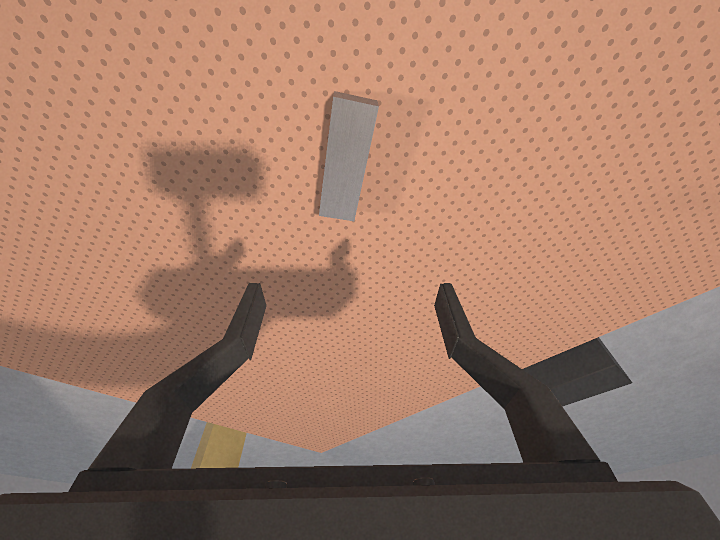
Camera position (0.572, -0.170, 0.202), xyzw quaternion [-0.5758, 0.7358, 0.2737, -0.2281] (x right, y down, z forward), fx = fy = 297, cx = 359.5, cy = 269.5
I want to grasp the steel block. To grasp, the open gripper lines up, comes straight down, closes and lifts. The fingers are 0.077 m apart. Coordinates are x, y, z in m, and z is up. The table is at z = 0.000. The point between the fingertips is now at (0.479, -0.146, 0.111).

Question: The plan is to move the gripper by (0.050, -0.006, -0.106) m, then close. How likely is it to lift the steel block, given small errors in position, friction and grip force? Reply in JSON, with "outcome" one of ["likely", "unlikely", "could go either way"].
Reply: {"outcome": "likely"}

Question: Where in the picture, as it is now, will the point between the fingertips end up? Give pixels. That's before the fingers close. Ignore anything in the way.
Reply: (340, 108)

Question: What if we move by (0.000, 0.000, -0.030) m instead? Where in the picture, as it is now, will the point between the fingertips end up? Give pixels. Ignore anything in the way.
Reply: (351, 252)

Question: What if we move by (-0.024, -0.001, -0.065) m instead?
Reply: (362, 247)

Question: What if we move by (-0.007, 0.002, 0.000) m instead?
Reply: (350, 305)

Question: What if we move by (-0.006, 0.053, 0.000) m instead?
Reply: (247, 322)

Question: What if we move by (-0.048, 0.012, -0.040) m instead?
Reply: (351, 302)

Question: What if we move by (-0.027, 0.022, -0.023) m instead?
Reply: (325, 304)

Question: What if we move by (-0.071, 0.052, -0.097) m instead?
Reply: (313, 278)

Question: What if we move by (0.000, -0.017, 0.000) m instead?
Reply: (387, 288)
